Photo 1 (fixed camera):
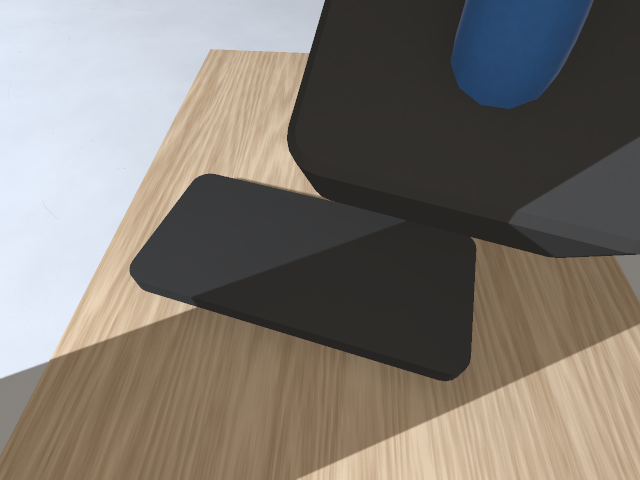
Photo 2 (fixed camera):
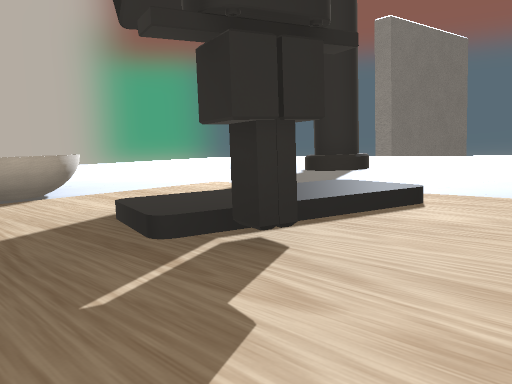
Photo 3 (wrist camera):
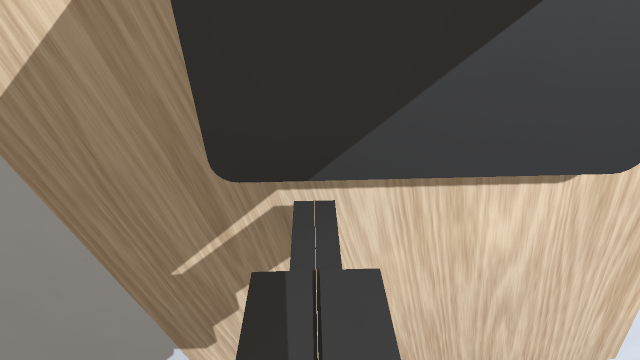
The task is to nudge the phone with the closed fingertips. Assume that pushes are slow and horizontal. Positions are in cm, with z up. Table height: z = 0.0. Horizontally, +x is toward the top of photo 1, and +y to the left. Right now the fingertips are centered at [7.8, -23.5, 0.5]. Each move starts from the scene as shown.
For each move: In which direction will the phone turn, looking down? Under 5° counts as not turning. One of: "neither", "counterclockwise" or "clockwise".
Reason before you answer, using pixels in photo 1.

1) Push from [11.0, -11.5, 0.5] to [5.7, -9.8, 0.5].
Center of mass: [308, 259]
Path: [217, 158] to [170, 221]
Looking along the push, its line passes 8.1 cm right of the center of mass.
Pushing on the right turns it counterclockwise.
Answer: counterclockwise

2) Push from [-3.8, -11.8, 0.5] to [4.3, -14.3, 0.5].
Center of mass: [308, 259]
Path: [160, 405] to [248, 241]
Looking along the push, its line passes 3.4 cm left of the center of mass.
Pushing on the left turns it clockwise.
Answer: clockwise
